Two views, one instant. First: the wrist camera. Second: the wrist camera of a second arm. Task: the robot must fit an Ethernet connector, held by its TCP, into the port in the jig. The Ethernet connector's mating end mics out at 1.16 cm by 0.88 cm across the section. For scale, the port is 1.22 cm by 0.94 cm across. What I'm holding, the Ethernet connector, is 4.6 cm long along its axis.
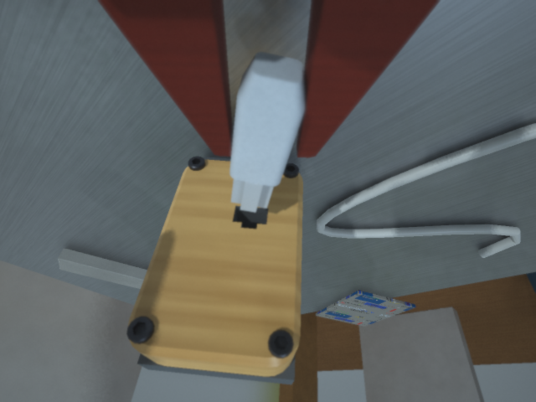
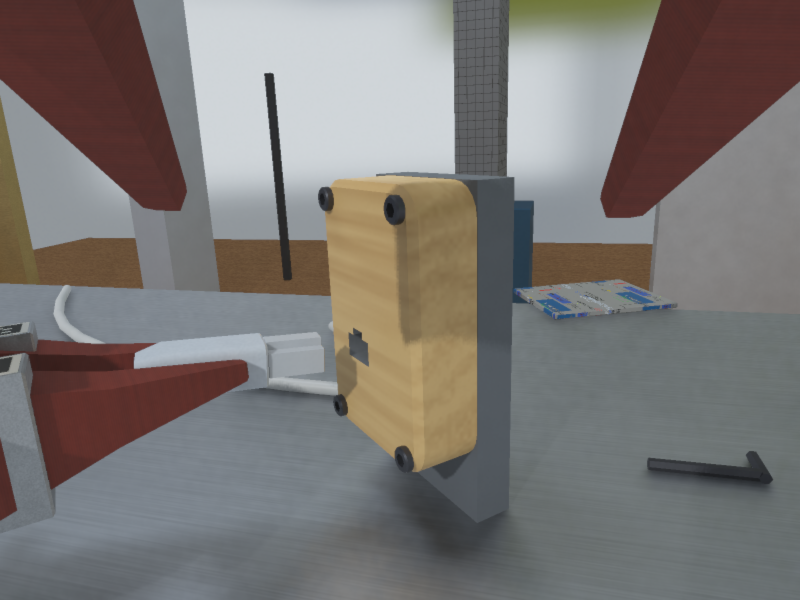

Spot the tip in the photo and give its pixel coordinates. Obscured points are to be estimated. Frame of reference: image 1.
[250, 197]
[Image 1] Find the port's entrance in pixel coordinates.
[250, 214]
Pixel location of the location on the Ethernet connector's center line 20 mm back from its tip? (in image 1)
[259, 156]
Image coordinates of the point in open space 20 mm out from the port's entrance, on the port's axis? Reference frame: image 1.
[248, 177]
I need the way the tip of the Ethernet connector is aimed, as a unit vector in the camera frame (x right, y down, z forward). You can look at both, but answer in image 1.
[-0.17, 0.54, 0.82]
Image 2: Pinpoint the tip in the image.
[319, 353]
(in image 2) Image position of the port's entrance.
[358, 349]
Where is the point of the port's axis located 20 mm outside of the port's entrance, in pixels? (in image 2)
[292, 364]
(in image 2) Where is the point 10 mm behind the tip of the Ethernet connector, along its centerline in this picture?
[283, 357]
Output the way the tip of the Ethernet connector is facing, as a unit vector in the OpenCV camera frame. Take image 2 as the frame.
[0.93, -0.07, 0.37]
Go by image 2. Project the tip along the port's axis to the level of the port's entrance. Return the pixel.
[357, 344]
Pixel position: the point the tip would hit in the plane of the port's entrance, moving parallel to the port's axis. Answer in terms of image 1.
[251, 217]
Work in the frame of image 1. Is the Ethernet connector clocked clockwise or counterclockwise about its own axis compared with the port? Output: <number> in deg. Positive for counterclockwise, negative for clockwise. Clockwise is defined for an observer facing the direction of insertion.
0
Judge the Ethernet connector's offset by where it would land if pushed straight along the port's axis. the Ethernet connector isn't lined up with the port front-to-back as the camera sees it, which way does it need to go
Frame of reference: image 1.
back, away from the camera
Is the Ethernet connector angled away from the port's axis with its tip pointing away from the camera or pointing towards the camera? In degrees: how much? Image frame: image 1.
5 degrees away
